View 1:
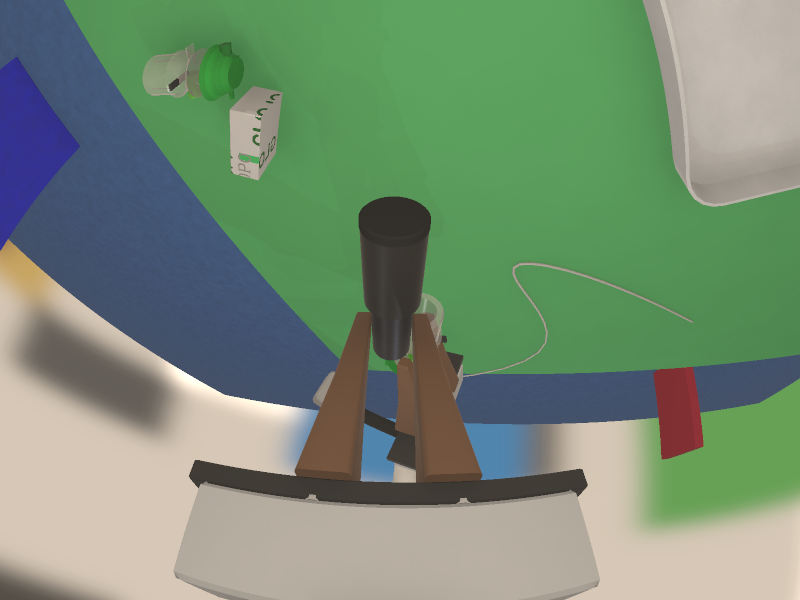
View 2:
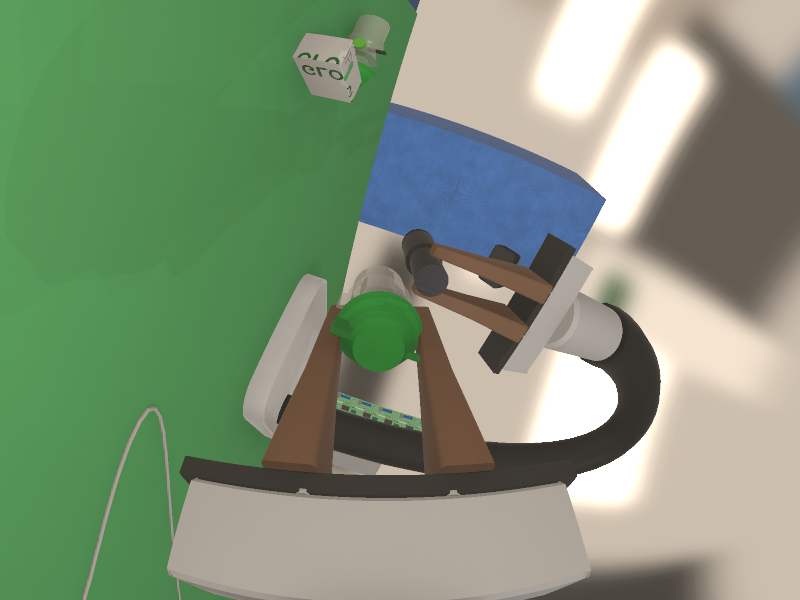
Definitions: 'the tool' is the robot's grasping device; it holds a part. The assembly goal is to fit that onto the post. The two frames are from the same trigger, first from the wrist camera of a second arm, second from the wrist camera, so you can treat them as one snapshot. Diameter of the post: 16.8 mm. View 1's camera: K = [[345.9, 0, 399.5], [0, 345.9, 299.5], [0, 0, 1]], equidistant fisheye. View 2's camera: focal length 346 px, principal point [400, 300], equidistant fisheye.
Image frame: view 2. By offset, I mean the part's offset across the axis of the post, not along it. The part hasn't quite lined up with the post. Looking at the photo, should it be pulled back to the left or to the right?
It should be pulled back to the right.
